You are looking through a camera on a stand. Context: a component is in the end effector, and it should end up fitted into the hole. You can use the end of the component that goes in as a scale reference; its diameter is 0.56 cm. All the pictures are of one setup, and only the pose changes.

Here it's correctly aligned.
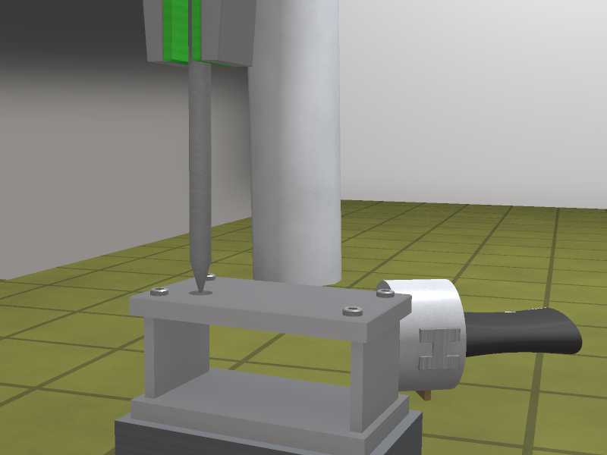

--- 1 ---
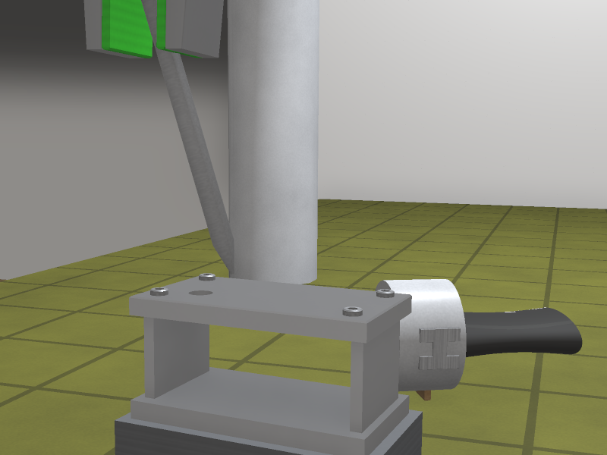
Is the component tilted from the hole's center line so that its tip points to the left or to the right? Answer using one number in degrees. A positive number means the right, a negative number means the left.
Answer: +16.1
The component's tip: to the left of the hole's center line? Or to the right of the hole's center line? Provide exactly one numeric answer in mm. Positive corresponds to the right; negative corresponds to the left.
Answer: +8.2
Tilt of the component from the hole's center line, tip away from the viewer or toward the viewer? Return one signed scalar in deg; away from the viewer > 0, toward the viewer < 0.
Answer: -6.2
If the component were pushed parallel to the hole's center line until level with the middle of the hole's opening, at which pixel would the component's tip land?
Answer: (232, 294)
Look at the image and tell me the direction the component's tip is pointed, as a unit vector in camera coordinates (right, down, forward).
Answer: [0.28, 0.96, 0.04]
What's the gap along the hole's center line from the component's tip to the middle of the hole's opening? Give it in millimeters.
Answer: 5.5 mm

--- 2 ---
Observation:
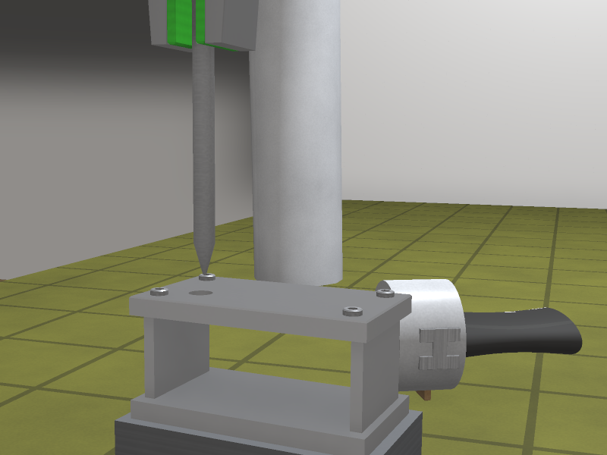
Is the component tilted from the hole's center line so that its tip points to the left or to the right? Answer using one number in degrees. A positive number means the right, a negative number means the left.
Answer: +0.1
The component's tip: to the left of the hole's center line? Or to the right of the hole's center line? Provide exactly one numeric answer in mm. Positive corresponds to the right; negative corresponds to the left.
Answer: +1.0
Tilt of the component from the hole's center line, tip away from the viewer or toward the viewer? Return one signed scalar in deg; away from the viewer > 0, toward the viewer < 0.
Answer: +0.3
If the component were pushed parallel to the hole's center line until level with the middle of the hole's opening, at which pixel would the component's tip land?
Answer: (204, 291)
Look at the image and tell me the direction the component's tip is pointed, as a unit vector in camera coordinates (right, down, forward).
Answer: [-0.01, 0.99, 0.12]
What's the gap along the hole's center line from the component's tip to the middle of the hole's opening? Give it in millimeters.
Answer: 4.4 mm

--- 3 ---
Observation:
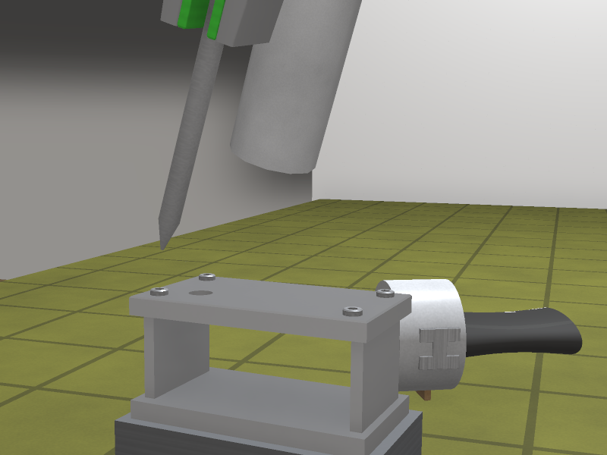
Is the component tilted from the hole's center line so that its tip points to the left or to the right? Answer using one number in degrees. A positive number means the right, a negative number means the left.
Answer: -13.0
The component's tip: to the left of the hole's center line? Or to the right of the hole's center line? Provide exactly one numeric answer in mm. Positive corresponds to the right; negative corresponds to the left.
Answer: -9.9
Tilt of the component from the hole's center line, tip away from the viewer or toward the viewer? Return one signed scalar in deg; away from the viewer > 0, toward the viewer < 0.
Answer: +17.6
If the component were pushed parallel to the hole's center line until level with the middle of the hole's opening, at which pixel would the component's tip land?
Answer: (162, 290)
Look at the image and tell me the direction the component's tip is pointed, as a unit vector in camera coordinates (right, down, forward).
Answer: [-0.28, 0.89, 0.36]
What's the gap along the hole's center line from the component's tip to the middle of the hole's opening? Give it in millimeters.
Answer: 10.9 mm

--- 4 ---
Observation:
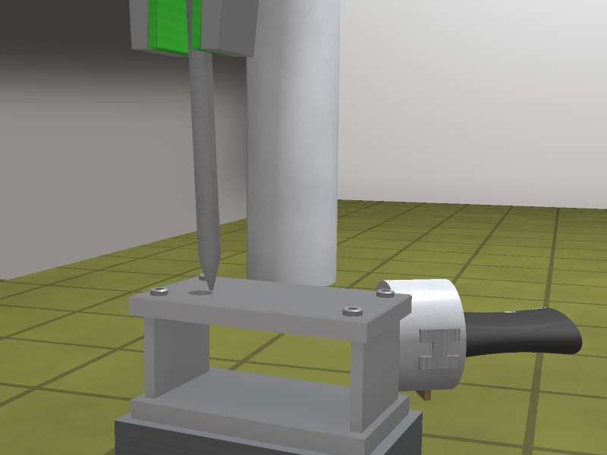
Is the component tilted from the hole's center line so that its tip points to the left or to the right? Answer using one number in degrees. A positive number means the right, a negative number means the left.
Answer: +2.4
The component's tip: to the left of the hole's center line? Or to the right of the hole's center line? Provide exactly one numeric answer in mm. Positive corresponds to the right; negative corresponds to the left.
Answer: +2.7
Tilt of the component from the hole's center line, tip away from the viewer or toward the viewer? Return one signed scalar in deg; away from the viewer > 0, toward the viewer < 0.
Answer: -1.1
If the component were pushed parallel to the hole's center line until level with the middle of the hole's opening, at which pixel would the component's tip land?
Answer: (211, 299)
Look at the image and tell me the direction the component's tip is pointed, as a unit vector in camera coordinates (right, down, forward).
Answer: [0.03, 0.99, 0.10]
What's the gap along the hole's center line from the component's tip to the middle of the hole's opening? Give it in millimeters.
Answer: 2.3 mm

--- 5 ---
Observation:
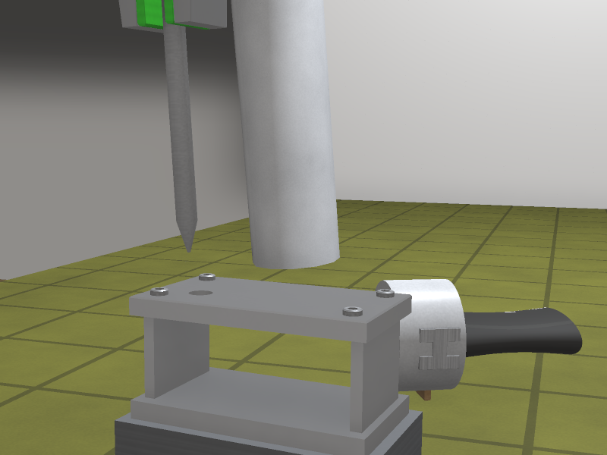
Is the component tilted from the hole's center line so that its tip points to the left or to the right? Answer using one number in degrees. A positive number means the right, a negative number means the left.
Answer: +3.3
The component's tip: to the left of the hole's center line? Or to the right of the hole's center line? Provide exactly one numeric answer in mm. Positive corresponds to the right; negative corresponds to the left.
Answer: -3.0
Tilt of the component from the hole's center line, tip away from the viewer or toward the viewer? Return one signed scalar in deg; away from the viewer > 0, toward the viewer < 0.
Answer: +1.2
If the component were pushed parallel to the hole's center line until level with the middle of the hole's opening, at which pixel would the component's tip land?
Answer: (189, 288)
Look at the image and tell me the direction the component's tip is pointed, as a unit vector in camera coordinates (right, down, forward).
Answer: [0.04, 0.99, 0.14]
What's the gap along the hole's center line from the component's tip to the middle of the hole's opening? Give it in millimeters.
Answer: 9.8 mm

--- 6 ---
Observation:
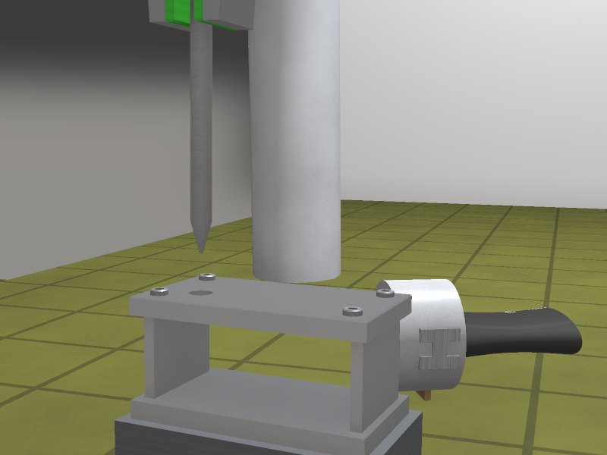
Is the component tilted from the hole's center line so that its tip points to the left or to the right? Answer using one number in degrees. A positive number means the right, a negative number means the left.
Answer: -0.3
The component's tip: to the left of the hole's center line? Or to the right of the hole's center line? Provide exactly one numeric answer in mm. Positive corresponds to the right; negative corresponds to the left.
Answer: +0.2
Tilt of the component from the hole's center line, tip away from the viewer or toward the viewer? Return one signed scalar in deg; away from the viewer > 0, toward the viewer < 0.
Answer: +0.3
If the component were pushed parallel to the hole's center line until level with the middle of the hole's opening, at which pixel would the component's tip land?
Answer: (201, 290)
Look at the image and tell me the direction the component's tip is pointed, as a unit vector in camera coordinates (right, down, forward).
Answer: [-0.02, 0.99, 0.12]
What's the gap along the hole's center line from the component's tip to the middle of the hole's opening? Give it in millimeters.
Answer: 10.0 mm

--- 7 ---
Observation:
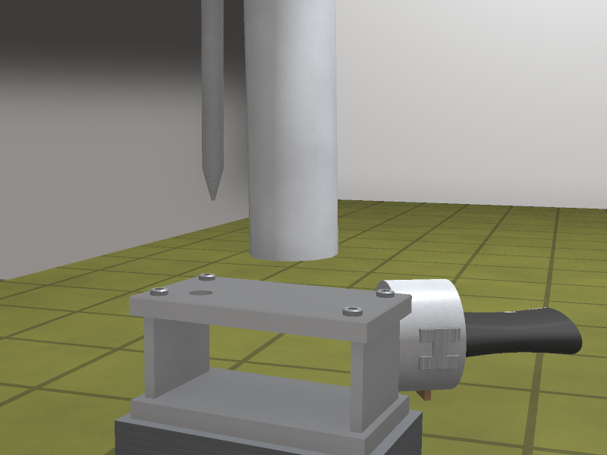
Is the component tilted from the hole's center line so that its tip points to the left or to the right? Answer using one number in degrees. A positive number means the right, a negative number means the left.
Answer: +0.1
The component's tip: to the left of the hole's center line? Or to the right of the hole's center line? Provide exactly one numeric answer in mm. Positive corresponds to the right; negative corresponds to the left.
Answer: +3.3
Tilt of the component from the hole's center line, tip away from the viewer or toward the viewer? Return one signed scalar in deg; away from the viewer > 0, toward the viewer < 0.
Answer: 0.0
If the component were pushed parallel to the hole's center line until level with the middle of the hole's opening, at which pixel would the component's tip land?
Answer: (213, 290)
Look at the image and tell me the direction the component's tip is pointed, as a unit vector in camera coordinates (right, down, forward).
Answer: [-0.01, 0.99, 0.11]
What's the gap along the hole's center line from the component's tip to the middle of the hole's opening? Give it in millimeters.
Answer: 23.9 mm
